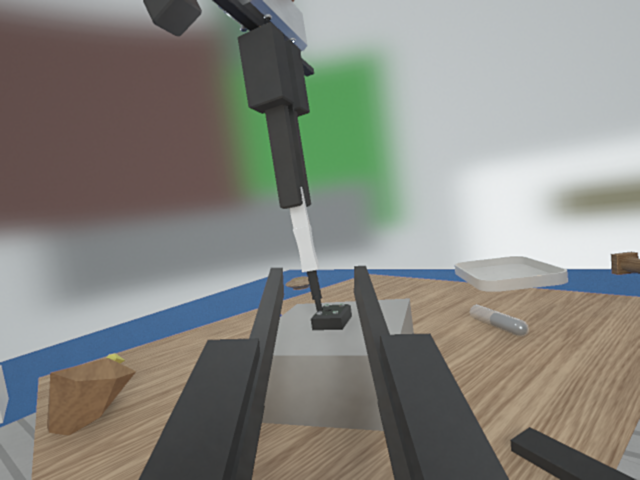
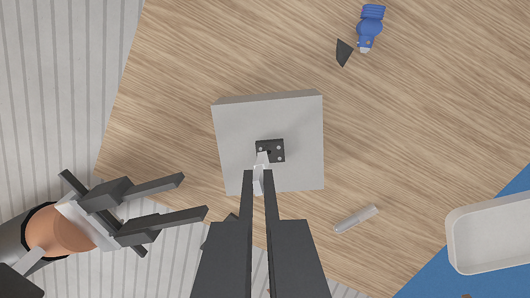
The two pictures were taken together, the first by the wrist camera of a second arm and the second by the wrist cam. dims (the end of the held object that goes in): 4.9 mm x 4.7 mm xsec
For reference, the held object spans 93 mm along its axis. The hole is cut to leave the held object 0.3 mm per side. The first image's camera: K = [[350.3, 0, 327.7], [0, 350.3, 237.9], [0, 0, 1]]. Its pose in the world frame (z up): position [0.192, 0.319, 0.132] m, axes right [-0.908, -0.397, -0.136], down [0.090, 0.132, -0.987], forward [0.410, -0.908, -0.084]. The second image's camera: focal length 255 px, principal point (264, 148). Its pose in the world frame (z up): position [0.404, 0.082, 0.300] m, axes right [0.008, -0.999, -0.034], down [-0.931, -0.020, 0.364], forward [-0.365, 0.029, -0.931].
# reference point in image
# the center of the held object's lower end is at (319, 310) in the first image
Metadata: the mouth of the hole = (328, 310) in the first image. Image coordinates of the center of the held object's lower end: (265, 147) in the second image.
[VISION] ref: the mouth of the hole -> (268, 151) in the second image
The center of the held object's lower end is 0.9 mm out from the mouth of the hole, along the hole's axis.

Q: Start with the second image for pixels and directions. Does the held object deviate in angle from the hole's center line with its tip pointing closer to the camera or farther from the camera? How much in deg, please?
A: Farther, 4°
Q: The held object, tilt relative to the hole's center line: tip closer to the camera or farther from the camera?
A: Farther
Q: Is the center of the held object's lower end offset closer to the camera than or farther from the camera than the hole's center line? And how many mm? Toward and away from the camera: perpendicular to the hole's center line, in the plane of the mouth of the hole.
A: Closer, 5.1 mm
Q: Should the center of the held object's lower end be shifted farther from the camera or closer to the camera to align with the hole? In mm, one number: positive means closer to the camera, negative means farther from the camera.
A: -5.1
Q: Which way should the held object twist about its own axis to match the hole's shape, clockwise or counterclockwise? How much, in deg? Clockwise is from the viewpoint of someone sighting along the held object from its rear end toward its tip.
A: Can't tell exactly from this view: probably between 37° clockwise and 12° counterclockwise. A closer look or another angle would help.
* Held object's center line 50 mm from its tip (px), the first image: (305, 245)
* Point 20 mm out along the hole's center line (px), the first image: (324, 284)
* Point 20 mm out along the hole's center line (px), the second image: (268, 159)
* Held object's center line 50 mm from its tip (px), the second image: (261, 165)
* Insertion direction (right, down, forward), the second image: [0.03, -0.36, 0.93]
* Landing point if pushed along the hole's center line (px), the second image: (265, 147)
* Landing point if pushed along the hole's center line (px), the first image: (320, 311)
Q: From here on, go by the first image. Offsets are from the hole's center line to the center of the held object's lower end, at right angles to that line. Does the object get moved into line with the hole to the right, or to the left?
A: right
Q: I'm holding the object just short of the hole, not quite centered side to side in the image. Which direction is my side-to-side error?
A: Leftward.
